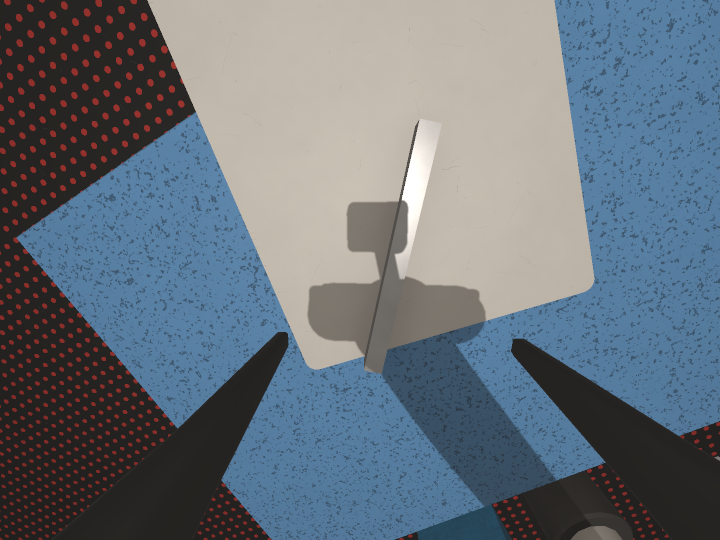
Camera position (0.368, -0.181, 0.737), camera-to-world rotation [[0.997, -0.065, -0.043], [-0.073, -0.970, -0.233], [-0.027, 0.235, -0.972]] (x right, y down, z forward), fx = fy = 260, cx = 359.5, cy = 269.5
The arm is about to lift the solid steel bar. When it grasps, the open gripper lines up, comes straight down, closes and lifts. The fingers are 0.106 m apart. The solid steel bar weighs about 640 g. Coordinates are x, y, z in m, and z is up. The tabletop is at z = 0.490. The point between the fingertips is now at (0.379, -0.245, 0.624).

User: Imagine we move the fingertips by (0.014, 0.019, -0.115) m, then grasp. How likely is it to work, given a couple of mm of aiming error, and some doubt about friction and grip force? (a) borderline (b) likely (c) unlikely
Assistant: a
